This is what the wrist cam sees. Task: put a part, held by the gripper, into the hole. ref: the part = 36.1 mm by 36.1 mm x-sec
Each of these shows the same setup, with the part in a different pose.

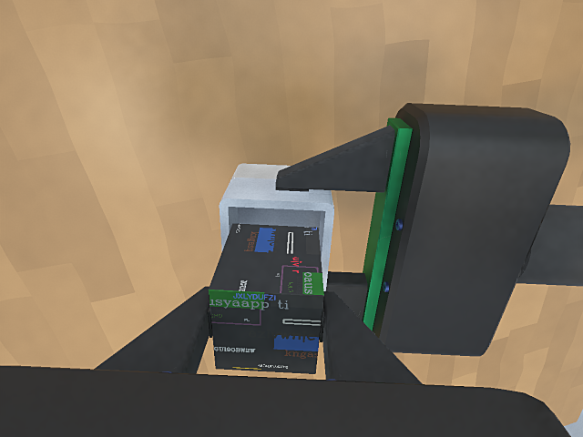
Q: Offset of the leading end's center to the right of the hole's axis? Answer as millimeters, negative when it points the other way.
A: 0
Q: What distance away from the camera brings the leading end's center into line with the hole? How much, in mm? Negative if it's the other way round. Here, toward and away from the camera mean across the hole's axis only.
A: -1
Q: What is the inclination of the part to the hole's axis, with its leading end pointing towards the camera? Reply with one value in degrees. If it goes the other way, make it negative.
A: 0
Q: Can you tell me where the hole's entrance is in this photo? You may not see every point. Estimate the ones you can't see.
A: (275, 250)
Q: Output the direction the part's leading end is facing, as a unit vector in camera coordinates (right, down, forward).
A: [0.03, -0.47, 0.88]

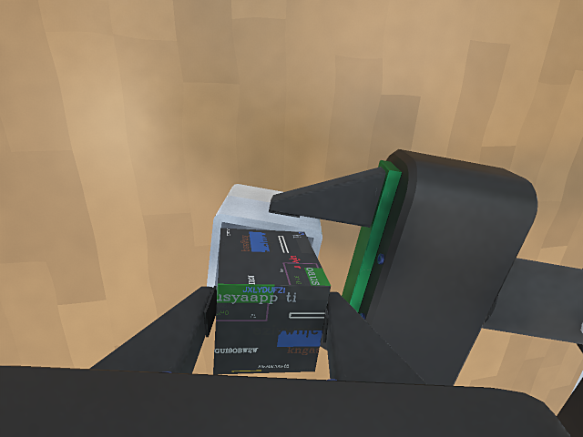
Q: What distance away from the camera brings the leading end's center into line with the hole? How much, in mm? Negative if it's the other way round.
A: 7
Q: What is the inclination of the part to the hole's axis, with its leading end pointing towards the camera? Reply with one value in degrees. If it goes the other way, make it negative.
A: -3
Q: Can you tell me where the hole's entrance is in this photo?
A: (261, 269)
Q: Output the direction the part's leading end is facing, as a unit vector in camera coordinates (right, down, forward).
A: [-0.15, -0.38, 0.91]

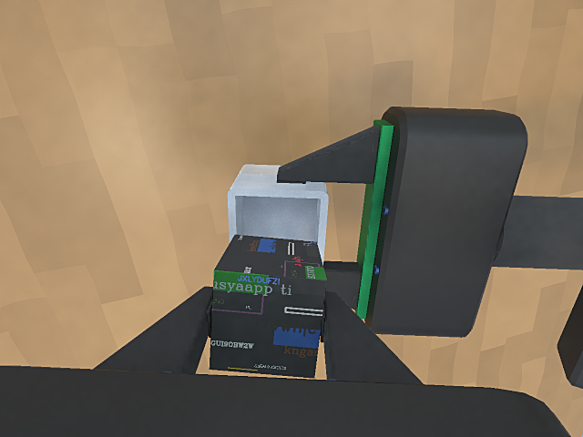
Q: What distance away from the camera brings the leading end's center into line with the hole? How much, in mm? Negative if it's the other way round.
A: -6
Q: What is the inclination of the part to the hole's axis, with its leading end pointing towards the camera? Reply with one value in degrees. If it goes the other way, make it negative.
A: -11
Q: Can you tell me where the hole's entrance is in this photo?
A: (277, 235)
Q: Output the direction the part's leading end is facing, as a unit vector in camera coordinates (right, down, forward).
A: [0.01, -0.23, 0.97]

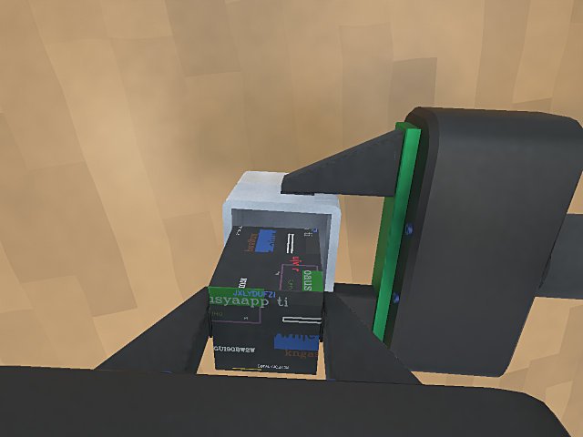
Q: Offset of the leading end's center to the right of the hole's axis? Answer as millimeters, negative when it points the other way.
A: -1
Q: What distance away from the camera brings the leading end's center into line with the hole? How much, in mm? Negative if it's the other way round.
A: -4
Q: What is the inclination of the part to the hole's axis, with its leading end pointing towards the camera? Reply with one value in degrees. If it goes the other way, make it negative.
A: 2
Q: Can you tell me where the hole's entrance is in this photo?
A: (279, 255)
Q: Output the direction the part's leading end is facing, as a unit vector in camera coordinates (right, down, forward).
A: [0.04, -0.43, 0.90]

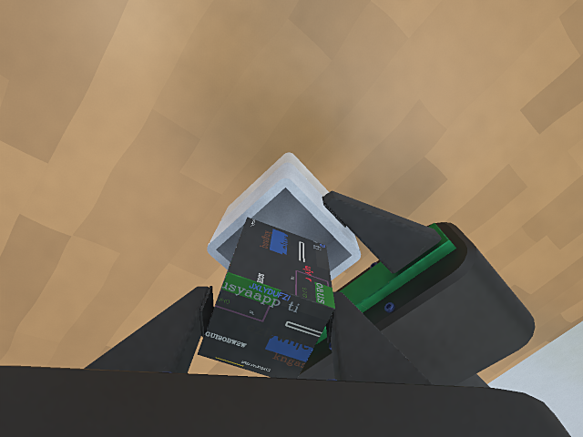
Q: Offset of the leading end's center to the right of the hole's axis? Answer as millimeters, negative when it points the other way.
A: -4
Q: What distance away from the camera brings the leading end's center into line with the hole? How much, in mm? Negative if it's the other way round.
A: -7
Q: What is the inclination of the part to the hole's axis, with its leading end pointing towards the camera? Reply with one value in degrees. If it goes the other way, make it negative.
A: 0
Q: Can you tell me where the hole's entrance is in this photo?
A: (283, 252)
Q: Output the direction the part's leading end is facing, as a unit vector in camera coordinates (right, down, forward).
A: [0.03, -0.40, 0.91]
